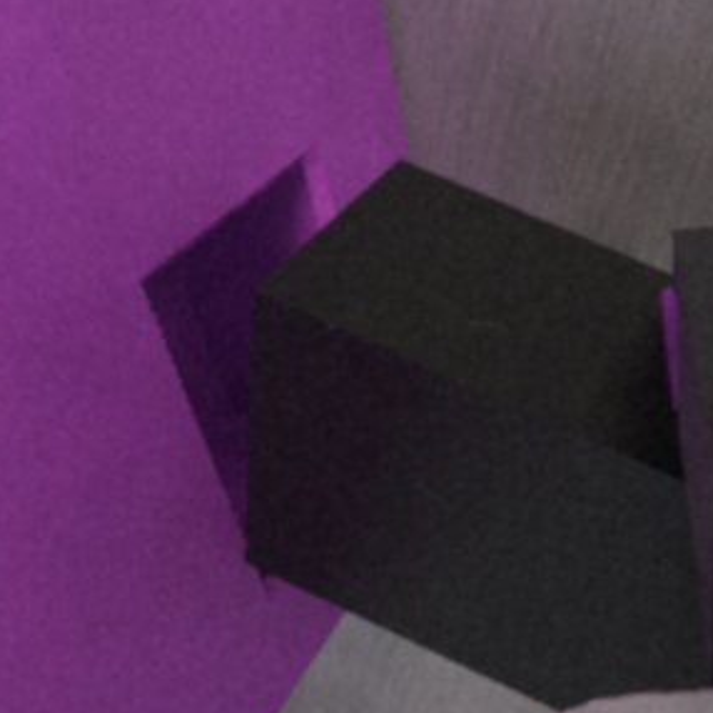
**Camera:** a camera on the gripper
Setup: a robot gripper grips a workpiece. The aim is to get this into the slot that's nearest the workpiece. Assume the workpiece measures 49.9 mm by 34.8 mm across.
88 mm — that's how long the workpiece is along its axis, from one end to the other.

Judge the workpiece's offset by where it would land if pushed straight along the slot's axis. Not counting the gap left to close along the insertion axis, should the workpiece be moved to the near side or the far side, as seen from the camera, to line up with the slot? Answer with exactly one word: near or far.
far
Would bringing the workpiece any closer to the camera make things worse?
Yes
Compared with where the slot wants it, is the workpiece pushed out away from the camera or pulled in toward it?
Pulled in
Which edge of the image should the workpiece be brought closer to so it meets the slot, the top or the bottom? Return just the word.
bottom
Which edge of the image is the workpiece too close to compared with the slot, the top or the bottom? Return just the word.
top
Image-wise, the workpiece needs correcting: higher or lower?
Lower
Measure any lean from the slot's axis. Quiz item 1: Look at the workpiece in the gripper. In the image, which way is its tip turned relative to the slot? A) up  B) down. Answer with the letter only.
A
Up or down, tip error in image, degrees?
Up 16°
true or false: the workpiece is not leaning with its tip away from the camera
true
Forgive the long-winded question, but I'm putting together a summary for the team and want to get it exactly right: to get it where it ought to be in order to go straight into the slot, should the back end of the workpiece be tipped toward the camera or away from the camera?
Toward
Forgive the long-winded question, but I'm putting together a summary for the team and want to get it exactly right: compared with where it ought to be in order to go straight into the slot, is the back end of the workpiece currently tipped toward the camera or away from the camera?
Away
